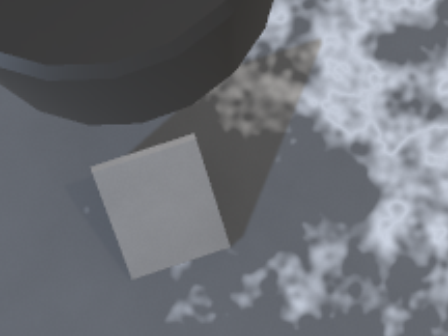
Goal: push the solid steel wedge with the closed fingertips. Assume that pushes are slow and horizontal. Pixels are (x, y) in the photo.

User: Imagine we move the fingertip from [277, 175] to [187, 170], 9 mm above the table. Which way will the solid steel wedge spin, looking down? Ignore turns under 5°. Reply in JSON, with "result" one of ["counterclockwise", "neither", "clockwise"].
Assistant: {"result": "counterclockwise"}
